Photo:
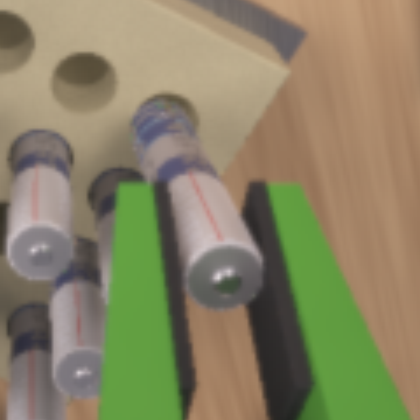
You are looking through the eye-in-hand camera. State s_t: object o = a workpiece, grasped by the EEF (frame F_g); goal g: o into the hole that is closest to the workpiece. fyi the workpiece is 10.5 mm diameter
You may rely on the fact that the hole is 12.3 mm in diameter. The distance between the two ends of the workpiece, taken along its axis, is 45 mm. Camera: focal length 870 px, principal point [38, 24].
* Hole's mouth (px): [165, 123]
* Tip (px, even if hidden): [158, 126]
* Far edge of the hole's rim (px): [174, 151]
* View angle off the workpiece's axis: 28 deg
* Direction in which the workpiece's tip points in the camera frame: [-0.06, -0.32, 0.94]
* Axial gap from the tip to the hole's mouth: 8.2 mm
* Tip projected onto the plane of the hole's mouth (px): [152, 107]
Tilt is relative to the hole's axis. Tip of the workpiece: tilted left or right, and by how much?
Left by 3°
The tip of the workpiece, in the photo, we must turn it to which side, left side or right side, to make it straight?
right
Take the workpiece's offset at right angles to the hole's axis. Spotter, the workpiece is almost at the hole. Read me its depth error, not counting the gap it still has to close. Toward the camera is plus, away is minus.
+3.9 mm
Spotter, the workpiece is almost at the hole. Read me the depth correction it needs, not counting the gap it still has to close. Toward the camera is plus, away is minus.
-3.9 mm
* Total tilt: 3 deg
